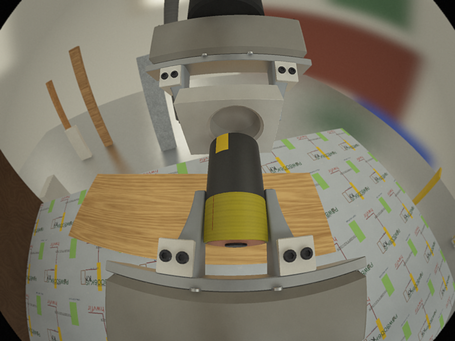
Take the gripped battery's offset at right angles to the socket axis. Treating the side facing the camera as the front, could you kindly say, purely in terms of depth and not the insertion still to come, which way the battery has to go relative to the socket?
Toward the front
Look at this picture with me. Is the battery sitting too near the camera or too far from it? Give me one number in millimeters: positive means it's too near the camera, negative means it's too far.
-8.3 mm
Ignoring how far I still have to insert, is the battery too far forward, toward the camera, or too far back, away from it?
It's too far back.
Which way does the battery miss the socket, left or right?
left
